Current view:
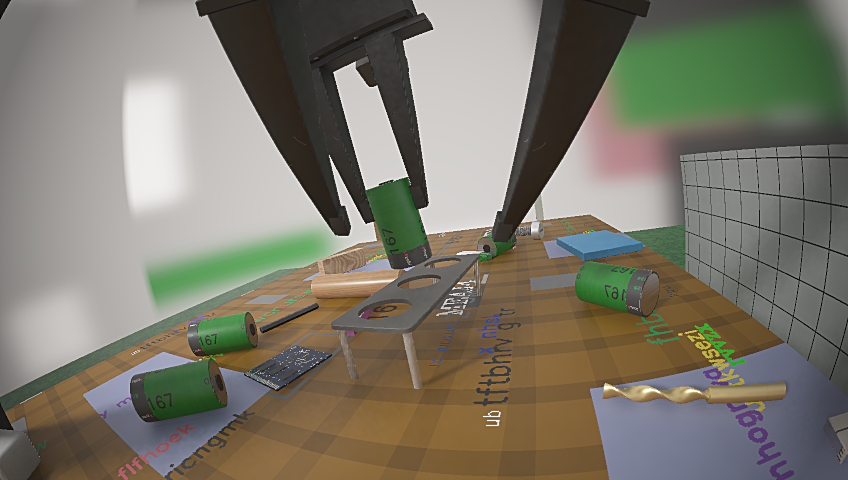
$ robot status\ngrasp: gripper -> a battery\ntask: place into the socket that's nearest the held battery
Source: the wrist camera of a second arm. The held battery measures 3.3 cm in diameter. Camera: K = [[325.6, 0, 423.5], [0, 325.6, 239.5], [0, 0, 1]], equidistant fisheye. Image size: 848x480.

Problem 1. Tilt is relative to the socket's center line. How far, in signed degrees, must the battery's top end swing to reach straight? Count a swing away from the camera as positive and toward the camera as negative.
+3°
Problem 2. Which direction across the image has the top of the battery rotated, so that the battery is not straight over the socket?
Left
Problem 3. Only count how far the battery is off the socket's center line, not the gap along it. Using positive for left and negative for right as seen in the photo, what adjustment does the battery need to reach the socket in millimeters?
-3 mm
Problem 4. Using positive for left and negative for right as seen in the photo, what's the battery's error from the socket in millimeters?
+3 mm
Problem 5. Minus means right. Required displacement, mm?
-3 mm
